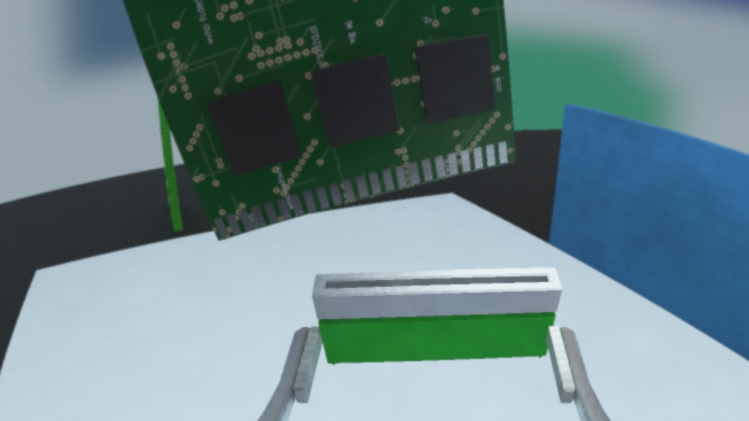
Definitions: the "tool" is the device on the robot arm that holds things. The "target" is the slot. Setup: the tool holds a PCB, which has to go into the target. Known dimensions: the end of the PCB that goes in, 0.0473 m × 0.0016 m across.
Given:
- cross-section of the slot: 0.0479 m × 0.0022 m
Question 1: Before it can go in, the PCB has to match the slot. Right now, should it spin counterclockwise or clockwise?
clockwise

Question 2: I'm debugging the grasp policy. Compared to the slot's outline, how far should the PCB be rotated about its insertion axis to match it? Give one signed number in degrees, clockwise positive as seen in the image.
12°

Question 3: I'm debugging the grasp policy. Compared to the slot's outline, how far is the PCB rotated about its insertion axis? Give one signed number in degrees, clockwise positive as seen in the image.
-12°

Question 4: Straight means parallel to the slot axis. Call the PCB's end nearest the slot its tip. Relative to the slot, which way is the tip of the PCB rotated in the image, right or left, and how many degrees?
Right, 8 degrees

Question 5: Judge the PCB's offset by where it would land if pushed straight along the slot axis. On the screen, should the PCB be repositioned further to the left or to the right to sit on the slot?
It should be repositioned further to the right.

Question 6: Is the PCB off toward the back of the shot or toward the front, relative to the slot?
Toward the front

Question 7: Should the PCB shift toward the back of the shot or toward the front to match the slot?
Toward the back

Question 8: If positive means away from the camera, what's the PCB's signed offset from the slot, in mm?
-15 mm

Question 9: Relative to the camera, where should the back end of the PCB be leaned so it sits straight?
Toward the camera

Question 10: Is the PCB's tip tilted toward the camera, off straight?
Yes.

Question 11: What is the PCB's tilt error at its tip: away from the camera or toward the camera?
The tip is off by 2° toward the camera.
